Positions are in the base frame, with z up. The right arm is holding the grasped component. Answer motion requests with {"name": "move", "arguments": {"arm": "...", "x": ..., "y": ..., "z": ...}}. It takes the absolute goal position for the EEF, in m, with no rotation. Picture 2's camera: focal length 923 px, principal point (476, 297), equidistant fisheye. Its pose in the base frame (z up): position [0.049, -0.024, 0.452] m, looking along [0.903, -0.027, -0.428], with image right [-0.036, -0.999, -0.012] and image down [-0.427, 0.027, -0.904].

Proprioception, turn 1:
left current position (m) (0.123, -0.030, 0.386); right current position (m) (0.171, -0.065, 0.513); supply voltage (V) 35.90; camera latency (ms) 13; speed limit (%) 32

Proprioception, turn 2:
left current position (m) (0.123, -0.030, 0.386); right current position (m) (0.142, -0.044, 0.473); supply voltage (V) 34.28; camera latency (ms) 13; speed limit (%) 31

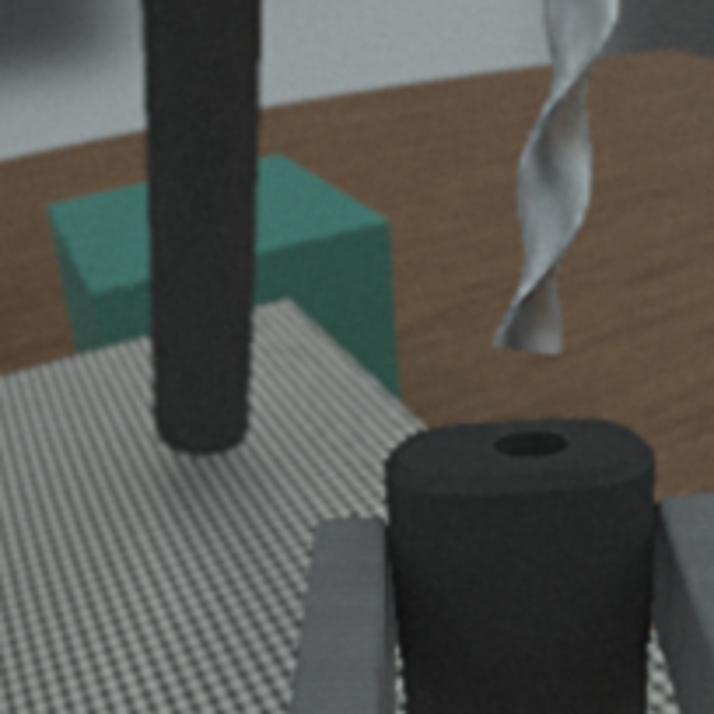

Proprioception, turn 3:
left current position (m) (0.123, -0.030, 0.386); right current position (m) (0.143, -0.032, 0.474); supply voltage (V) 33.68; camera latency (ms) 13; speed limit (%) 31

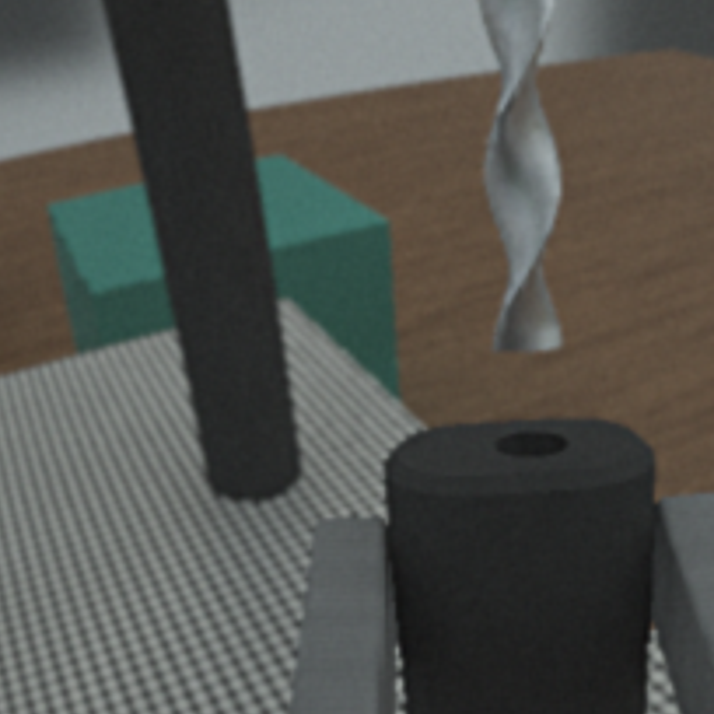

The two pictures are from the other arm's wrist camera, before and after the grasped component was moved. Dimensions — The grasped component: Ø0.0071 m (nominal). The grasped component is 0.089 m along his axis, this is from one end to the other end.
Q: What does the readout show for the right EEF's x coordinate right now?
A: 0.143 m
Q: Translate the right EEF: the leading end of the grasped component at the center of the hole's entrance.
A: {"name": "move", "arguments": {"arm": "right", "x": 0.140, "y": -0.032, "z": 0.464}}
